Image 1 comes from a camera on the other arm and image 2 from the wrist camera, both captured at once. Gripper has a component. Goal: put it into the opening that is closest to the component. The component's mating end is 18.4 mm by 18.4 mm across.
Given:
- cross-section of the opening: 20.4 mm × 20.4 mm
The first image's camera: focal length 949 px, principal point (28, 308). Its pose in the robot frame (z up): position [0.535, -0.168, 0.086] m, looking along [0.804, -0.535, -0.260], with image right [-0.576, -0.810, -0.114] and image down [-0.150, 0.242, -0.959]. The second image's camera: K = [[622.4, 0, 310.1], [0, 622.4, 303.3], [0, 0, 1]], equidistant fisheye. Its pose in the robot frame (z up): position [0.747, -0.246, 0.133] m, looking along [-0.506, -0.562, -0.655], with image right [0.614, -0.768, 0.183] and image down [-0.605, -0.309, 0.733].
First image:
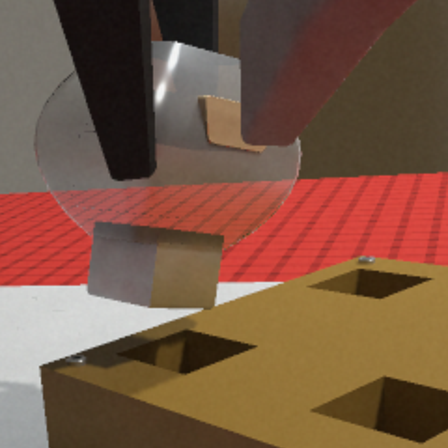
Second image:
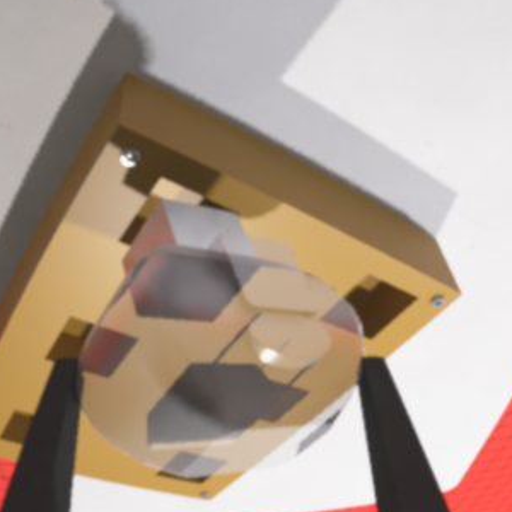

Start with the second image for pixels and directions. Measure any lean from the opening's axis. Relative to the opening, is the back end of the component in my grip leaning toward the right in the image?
Yes
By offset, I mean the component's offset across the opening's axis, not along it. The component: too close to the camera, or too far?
Too close
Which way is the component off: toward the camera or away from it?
Toward the camera, 7 mm.
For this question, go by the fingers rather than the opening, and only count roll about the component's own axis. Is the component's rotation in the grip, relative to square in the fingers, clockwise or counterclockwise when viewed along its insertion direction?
Clockwise
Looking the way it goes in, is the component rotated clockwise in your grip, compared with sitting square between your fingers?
Yes
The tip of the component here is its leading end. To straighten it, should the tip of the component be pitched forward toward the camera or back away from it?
The tip should be pitched back away from the camera.
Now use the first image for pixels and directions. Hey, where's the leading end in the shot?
(149, 302)
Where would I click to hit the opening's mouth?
(185, 350)
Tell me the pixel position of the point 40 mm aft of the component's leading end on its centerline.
(174, 102)
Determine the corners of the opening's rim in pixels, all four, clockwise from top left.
(114, 354), (186, 329), (258, 346), (185, 374)
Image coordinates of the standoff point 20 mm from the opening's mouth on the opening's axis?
(178, 254)
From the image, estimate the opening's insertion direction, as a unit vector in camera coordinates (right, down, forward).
[0.11, 0.96, 0.26]
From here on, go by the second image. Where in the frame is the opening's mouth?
(178, 227)
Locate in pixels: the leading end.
(178, 234)
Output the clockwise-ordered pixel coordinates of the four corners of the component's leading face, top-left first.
(161, 197), (233, 213), (192, 266), (123, 257)
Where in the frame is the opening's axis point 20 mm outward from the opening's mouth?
(181, 291)
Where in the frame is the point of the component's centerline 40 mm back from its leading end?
(240, 403)
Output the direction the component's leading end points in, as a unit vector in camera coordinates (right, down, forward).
[-0.38, -0.79, 0.48]
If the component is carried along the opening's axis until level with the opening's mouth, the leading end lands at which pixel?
(176, 204)
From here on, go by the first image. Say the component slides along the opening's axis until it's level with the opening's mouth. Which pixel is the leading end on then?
(153, 350)
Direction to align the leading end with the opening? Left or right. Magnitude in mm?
right, 6 mm
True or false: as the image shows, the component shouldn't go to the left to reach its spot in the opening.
True
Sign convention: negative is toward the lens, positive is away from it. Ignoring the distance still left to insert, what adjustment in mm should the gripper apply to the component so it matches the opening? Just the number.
-2
